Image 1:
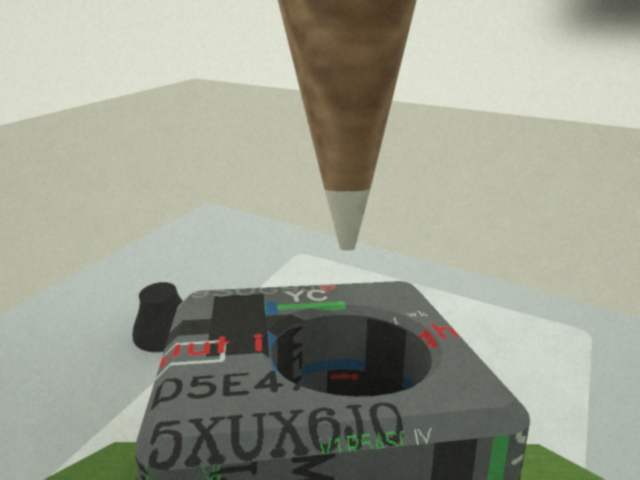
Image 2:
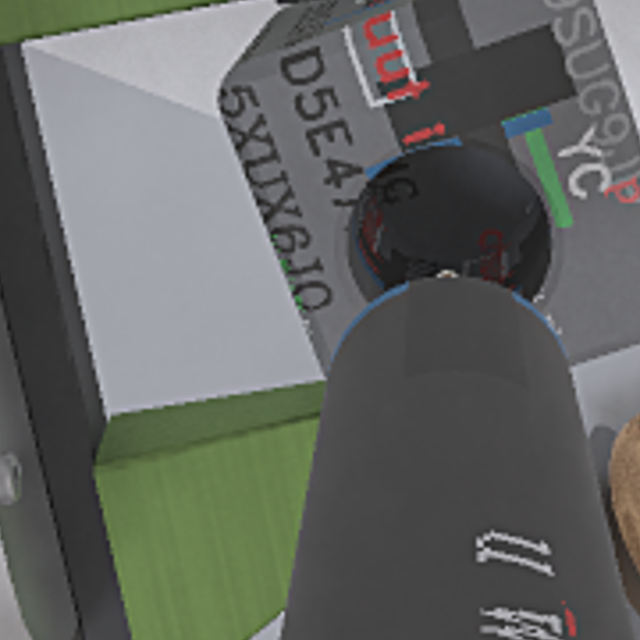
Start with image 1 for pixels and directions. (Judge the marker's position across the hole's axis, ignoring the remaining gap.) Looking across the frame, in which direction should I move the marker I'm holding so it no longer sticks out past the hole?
To the right.
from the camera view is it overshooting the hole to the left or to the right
to the left
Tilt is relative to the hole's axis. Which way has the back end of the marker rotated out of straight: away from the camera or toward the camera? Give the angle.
Away from the camera, 2.3°
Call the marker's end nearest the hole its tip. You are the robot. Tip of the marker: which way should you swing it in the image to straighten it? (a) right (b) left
b
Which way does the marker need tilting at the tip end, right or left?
Left
